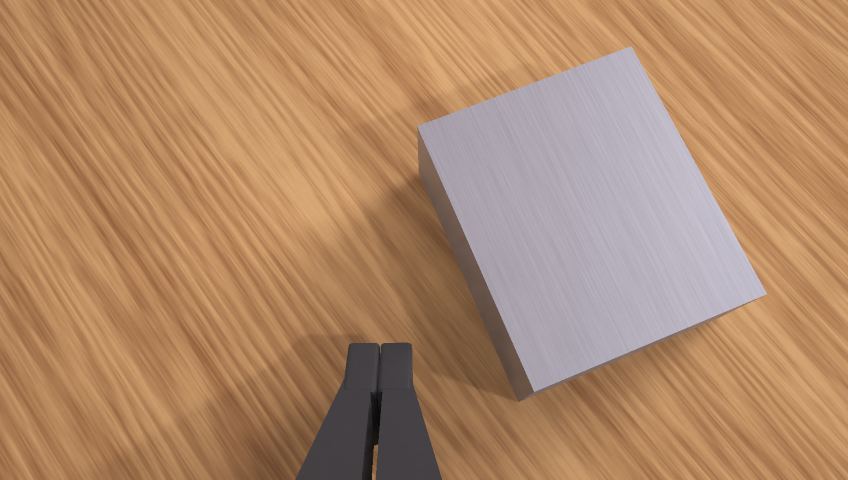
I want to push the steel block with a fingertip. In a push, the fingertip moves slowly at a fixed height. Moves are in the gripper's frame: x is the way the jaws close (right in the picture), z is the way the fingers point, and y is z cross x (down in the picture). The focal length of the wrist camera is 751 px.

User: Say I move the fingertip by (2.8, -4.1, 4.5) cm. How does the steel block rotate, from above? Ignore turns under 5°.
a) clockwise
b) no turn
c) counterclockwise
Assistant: a
